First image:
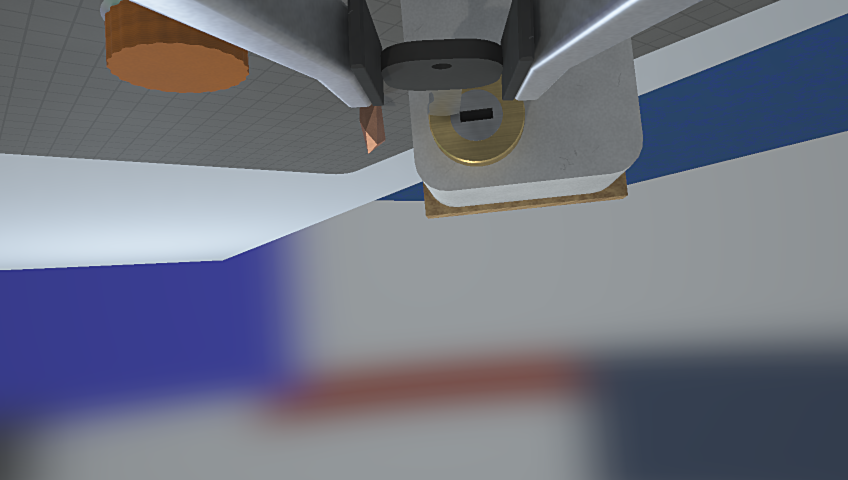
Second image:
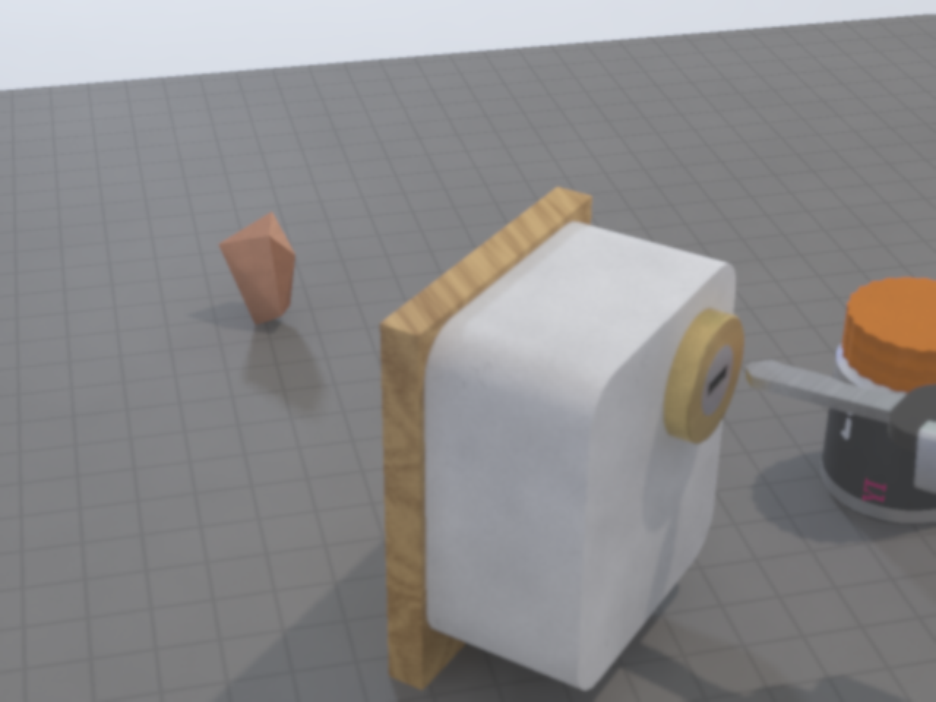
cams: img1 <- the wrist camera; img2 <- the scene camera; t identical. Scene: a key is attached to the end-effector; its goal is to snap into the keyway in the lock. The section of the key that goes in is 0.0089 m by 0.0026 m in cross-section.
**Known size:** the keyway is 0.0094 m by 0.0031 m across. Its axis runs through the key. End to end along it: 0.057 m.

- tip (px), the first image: (443, 111)
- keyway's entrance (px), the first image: (476, 115)
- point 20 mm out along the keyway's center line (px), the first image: (473, 92)
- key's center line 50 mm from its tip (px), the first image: (441, 60)
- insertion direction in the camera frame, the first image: [0.12, 0.08, 0.99]
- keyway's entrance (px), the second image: (717, 380)
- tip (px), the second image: (748, 370)
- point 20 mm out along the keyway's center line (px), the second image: (810, 409)
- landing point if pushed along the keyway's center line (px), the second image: (734, 366)
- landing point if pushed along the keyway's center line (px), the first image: (444, 114)

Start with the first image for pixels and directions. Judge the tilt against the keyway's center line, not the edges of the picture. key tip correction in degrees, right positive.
4

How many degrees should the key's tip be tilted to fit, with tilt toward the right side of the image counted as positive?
4°

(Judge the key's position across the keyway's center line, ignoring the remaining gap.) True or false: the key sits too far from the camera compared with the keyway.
True

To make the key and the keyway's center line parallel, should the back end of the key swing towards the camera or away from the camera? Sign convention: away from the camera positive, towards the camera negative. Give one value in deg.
6

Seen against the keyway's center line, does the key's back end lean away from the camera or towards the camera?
towards

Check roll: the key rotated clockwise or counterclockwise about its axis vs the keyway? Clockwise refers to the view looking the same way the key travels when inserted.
clockwise

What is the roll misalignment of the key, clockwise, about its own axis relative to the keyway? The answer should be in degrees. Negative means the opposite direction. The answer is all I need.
4

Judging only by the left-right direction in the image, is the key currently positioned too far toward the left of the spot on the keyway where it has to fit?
Yes

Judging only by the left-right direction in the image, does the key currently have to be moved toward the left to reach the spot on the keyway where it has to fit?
No

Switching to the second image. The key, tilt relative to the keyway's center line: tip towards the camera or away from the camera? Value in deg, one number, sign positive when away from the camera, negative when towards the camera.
7

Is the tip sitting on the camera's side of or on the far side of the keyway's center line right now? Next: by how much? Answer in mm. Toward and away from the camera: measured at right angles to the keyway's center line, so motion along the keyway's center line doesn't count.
far side, 8 mm

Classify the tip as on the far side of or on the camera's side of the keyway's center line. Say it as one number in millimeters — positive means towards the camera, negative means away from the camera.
-8

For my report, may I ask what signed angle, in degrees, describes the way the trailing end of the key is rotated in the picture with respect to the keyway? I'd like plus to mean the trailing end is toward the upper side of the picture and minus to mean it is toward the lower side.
+2°

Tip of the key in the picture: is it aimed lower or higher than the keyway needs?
lower
